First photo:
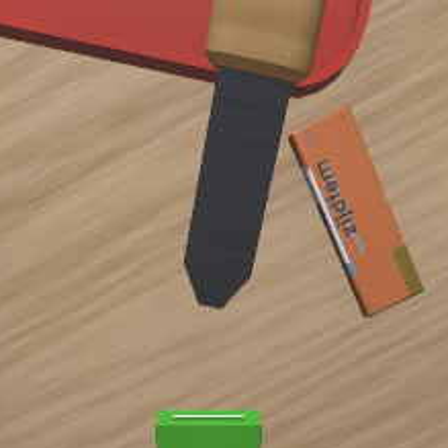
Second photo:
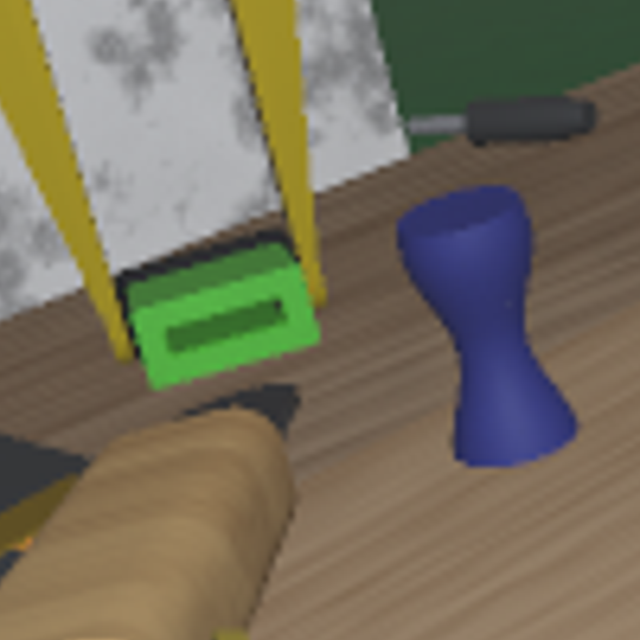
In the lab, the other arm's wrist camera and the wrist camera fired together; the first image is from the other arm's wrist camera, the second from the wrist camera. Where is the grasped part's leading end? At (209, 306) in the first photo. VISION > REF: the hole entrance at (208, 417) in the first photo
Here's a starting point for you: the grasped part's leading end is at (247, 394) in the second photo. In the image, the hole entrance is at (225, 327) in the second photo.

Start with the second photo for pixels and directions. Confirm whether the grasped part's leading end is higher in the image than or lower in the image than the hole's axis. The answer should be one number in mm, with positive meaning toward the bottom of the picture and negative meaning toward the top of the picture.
5
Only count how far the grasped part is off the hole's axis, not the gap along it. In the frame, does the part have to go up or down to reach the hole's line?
It has to go up in the frame.
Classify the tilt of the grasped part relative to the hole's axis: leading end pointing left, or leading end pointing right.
right
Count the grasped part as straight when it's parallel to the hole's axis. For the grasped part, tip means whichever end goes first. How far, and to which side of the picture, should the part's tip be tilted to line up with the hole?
10.9° to the left
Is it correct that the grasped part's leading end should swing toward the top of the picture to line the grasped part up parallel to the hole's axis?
no
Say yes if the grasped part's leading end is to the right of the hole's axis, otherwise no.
yes
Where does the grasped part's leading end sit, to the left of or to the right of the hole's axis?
right
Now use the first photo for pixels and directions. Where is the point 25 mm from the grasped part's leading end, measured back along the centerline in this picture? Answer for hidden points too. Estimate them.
(233, 184)
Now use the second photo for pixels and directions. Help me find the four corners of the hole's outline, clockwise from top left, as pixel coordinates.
(165, 331), (279, 299), (286, 322), (172, 355)
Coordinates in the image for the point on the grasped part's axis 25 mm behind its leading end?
(221, 440)
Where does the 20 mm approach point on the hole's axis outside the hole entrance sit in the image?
(236, 349)
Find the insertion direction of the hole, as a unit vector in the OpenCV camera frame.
[-0.03, -0.19, 0.98]
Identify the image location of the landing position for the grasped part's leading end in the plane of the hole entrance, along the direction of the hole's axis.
(234, 364)
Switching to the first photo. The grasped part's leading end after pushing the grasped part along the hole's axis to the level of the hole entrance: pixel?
(209, 410)
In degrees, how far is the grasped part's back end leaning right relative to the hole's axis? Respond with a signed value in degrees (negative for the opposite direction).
11.2
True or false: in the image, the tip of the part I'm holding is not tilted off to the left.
False
